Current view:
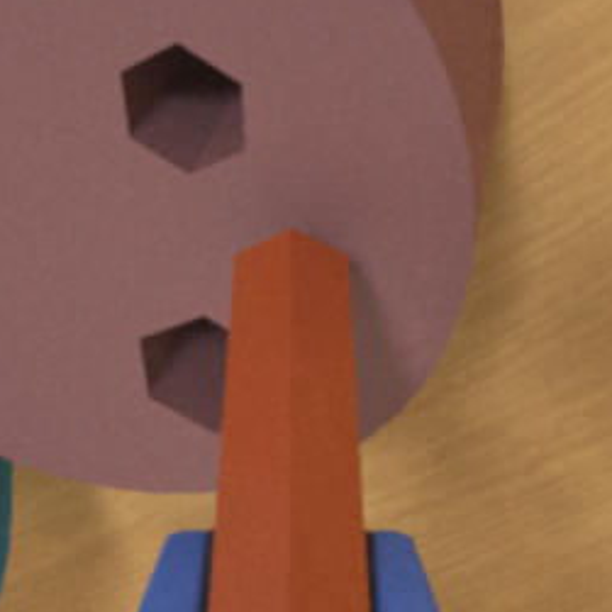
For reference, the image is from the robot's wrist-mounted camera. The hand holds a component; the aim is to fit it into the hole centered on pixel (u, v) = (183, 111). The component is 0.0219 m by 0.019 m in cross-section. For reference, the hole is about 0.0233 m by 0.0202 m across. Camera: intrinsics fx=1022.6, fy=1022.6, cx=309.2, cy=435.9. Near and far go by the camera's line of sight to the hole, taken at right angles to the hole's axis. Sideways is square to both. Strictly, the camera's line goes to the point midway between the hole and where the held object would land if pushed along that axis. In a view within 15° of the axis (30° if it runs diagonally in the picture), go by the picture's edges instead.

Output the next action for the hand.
Swing the component's rear end 11 degrees to the left and 5 degrees further from the camera, pivoting on its tip. Shift the component 28.0 mm to the left and 14.1 mm nearer to the camera. Then slide it straight in.
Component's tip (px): (291, 282)
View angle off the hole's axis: 34 degrees
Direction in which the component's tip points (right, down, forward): [-0.01, -0.71, 0.70]
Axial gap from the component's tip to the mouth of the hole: 9.4 mm
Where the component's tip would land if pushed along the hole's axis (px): (303, 250)
